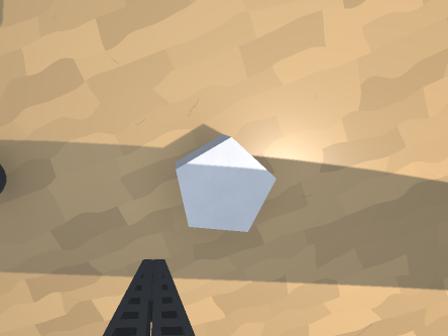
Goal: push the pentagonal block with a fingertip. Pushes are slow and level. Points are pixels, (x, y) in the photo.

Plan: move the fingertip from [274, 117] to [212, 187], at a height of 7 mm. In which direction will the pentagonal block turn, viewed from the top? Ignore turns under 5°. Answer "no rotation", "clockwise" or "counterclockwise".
no rotation
